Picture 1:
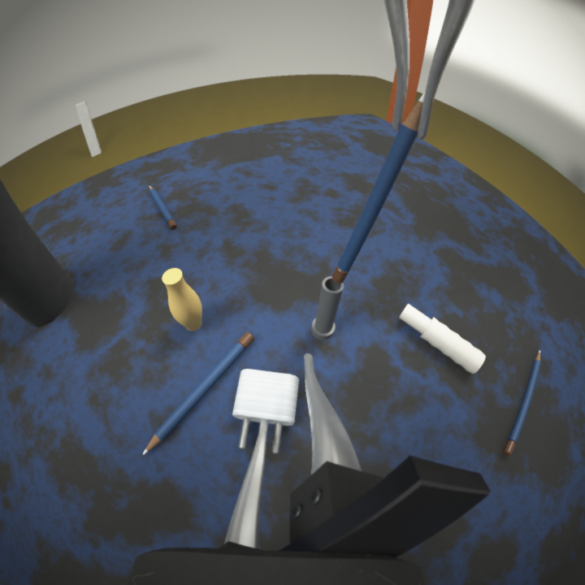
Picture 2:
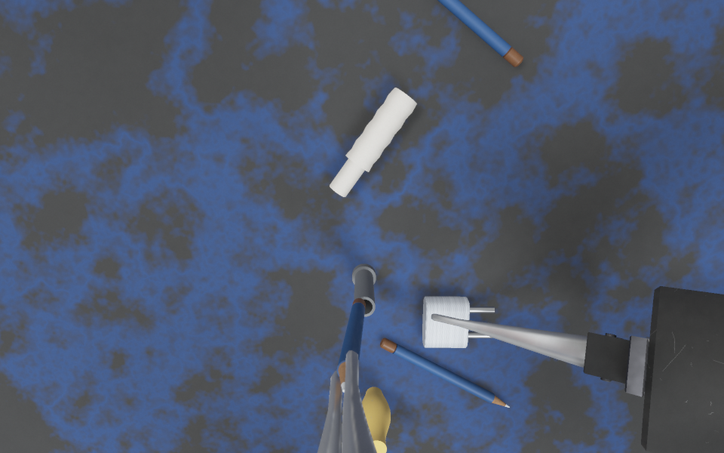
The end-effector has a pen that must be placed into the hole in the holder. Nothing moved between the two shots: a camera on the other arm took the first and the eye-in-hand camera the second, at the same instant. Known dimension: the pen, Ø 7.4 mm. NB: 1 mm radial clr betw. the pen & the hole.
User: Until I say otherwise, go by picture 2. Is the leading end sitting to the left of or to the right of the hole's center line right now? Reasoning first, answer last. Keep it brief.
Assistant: Leading end at [359, 304], hole at [364, 306]
Gap along the axis ≈ 1.2 mm
Pushed straight in, it lands at [359, 303]
Its miss has a component of 5.2 px to the left
Scale that way ≈ 1.74 px/mm
Offset = 5.2 / 1.74 = 3.0 mm
Final answer: left

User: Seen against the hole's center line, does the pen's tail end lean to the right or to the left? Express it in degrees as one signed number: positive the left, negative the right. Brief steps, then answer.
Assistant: Leading end at [359, 304]
50 mm back along its center line: [354, 331]
If it were straight, that would be at [358, 350]
The difference has a component of 4.3 px to the left
At about 2.2 px/mm, that's 4.3 / 2.2 = 2.0 mm
Its tail end leans asin(2.0 / 50) = 2° that way, so its leading end points to the right
Final answer: +2

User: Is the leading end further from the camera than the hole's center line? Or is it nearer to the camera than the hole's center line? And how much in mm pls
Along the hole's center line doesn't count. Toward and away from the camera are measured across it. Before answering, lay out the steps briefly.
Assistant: Picture 2: leading end at [359, 304], hole at [364, 306]
Picture 1: leading end at [337, 279], hole at [333, 284]
Let g be the gap along the axis, d the offset away from picture 2's camera, and s the offset to the right in picture 2
s ≈ -3.0 mm
In picture 2 it looks -1.7 mm out along the axis: 0.42 g + 0.91 d + 0.01 s = -1.7
In picture 1 it looks 3.3 mm out along the axis: 0.65 g - 0.12 d - 0.75 s = 3.3
Solving: g = 1.2 mm, d = -2.4 mm
Final answer: nearer, 2.4 mm

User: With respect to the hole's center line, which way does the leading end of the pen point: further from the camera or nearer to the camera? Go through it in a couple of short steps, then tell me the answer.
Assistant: If it were straight, the pen would be seen about 25° from end-on
It's seen about 14° from end-on
Its tail end leans 25 - 14 = 11° nearer to the camera, so its leading end points further from the camera
Final answer: further
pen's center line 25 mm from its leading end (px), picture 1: [353, 248]
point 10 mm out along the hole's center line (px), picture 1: [335, 272]
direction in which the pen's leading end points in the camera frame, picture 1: [-0.21, 0.61, 0.76]
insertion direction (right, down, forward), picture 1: [-0.03, 0.61, 0.79]
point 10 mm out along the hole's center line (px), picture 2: [364, 314]
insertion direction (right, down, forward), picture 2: [0.01, -0.23, 0.97]
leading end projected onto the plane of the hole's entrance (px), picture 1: [337, 280]

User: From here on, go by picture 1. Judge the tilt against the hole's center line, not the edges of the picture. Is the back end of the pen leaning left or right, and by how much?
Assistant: Right, 10°
